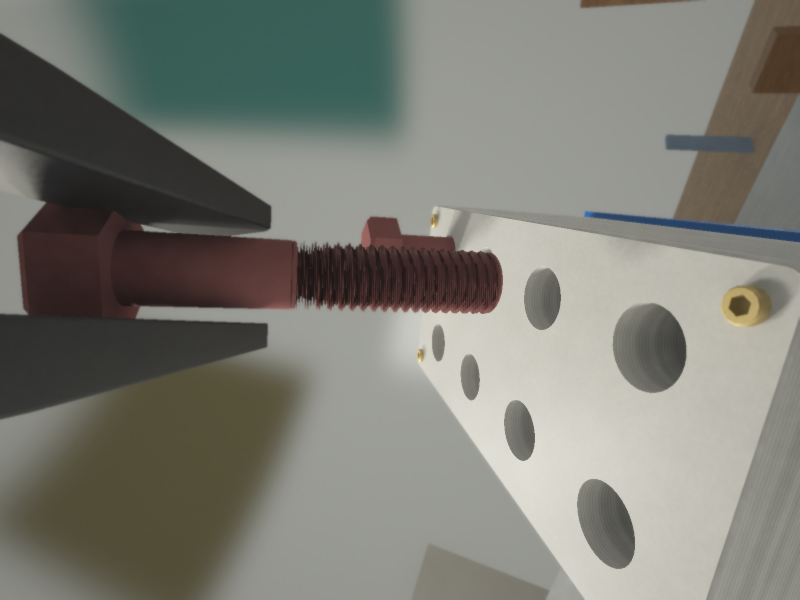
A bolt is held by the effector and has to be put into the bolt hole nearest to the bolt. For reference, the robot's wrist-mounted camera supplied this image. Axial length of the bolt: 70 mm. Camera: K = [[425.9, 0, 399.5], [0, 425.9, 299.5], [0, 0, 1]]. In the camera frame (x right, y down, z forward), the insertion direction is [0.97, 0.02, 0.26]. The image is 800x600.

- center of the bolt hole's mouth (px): [541, 298]
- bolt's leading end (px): [488, 283]
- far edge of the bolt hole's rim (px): [524, 297]
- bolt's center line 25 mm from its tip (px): [358, 277]
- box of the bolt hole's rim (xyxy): [524, 266, 560, 330]
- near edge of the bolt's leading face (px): [503, 282]
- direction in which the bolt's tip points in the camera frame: [0.97, 0.03, 0.26]
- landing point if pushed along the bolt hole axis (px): [553, 285]
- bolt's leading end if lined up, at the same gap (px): [479, 296]
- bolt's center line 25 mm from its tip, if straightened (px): [358, 278]
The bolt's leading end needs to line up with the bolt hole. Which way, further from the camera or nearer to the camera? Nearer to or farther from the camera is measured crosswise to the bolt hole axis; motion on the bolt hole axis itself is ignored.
further
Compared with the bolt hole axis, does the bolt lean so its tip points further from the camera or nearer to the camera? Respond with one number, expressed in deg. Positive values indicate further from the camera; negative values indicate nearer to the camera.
0
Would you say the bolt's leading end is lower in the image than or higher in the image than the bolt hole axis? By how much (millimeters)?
2.8 mm higher
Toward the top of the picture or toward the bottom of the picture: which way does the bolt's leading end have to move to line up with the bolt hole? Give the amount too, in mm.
2.8 mm down
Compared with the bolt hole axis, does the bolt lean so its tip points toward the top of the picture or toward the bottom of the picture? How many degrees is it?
0°
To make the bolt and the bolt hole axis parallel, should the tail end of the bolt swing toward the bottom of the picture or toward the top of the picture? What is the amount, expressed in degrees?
0°
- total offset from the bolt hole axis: 4.9 mm
